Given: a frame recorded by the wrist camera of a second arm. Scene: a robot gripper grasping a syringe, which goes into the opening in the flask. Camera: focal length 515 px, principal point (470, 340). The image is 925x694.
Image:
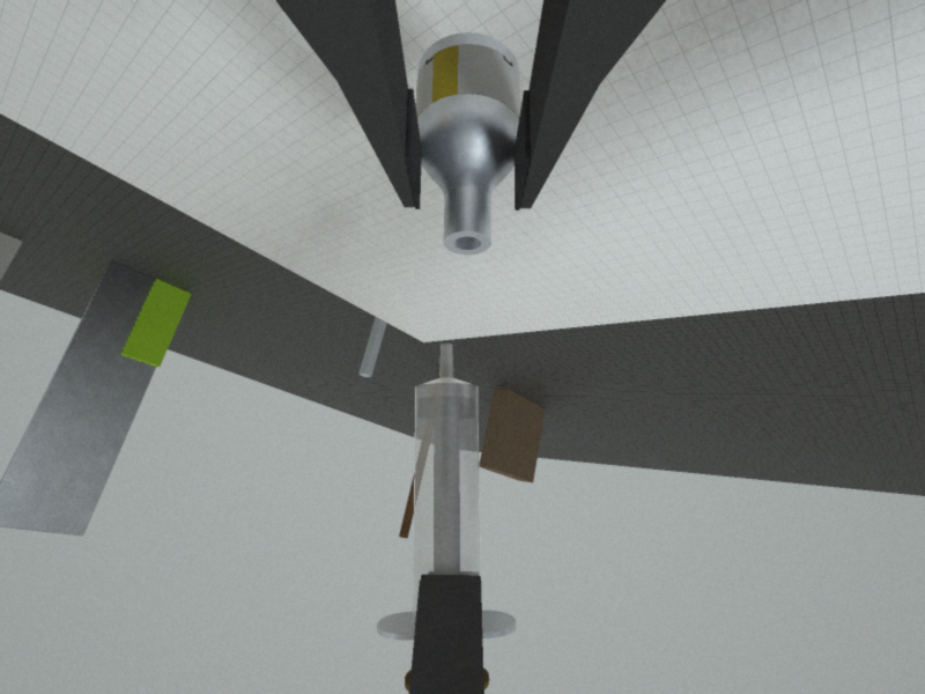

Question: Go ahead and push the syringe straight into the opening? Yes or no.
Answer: No. Tilt the syringe's rear end 5° to the near side, pivoting on its leading end. Move the syringe 5.7 mm right and 53.6 mm to the near side. Then push it straight in.
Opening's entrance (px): (467, 243)
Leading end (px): (446, 344)
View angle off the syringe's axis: 77°
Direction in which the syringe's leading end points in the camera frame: [-0.01, -0.97, 0.23]
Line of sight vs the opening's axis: 61°
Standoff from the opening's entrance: 9.7 mm
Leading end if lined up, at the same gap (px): (467, 278)
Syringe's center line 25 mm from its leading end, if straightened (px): (445, 416)
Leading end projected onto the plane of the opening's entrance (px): (447, 318)
